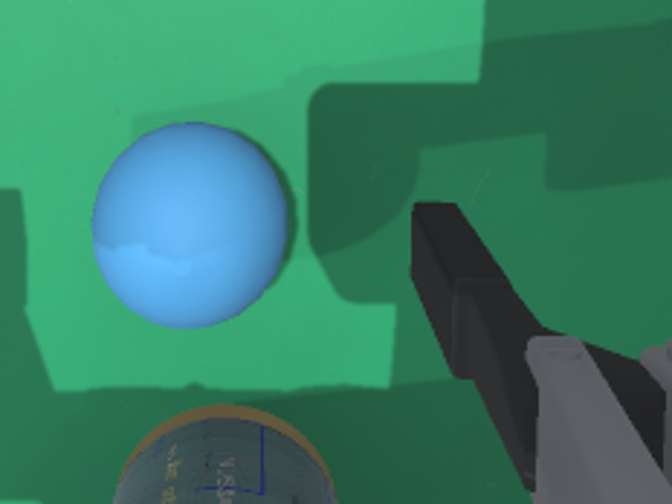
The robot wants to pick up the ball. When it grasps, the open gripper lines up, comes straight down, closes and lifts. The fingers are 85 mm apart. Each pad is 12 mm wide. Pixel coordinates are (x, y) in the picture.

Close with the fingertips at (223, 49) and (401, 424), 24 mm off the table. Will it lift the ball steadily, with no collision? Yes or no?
No
